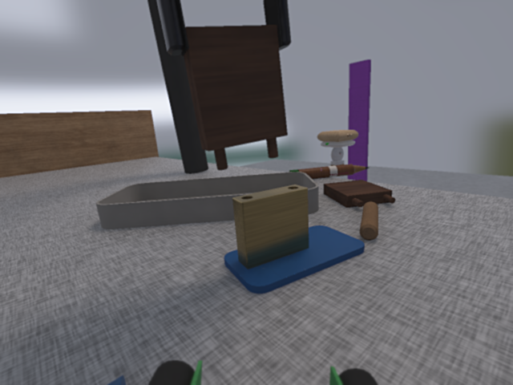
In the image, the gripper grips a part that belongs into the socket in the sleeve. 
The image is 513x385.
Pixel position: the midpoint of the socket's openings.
(271, 192)
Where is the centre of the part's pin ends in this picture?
(249, 163)
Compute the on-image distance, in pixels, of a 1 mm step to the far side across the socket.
0.4
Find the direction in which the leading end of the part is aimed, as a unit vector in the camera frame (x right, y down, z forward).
[0.14, 0.94, 0.31]
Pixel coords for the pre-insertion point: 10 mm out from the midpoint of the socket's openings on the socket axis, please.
(270, 177)
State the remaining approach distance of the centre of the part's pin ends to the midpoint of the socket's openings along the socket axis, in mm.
21 mm
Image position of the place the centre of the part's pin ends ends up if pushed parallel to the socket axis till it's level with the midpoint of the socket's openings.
(251, 194)
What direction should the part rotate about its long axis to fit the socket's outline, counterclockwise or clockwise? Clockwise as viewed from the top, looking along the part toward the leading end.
Counterclockwise
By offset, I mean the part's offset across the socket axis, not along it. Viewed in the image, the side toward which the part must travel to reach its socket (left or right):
Right
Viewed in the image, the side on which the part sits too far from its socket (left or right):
Left
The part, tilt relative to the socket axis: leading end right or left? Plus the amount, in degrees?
3.9° right
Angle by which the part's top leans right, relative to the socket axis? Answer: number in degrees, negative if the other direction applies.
-3.9
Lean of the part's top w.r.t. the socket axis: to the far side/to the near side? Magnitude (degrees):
3.4° to the near side
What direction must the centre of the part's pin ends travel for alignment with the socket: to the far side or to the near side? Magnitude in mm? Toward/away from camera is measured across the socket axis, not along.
Can't tell exactly from this view: somewhere between 9 mm to the near side and 3 mm to the far side. I'd look again from closer, or from another side.
